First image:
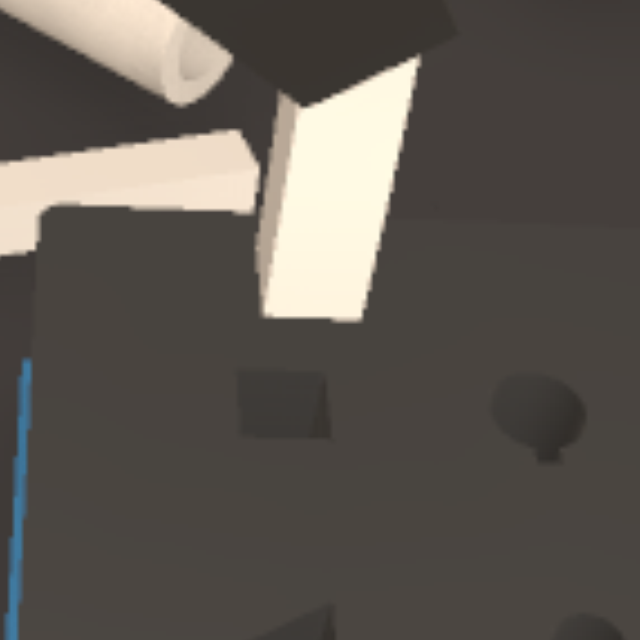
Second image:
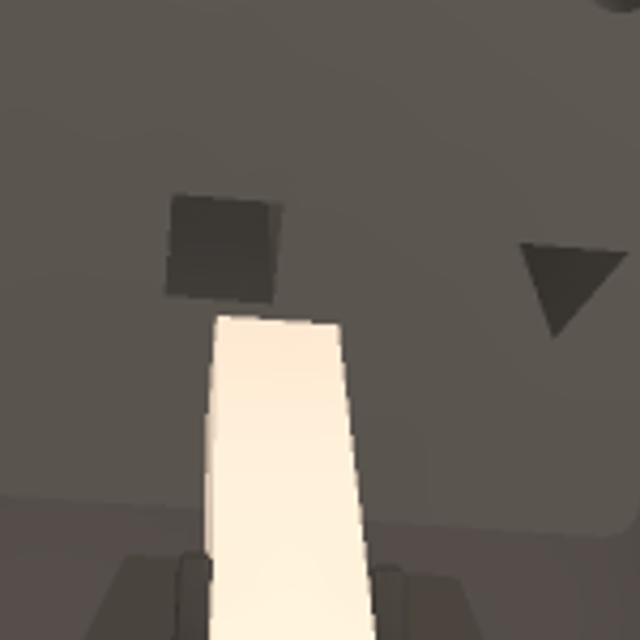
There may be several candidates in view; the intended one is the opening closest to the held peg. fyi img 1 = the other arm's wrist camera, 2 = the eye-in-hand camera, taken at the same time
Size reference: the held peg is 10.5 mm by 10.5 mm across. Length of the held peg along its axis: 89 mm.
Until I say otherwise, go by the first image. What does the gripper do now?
Move the held peg 0.0045 m away from the viewer. Then slide it straight in.
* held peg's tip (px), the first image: (307, 283)
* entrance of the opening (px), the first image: (283, 403)
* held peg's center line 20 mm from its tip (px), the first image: (335, 136)
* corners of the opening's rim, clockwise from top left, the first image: (235, 368), (324, 371), (332, 439), (240, 437)
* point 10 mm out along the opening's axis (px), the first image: (295, 345)
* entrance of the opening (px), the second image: (223, 250)
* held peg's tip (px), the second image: (271, 374)
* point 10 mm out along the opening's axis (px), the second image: (222, 292)
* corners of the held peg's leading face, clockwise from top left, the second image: (216, 315), (337, 325), (324, 431), (207, 422)
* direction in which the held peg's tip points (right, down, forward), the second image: [-0.05, -0.48, 0.87]
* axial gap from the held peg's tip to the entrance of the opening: 0.0240 m
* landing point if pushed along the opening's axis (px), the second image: (267, 263)
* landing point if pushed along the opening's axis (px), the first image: (277, 431)
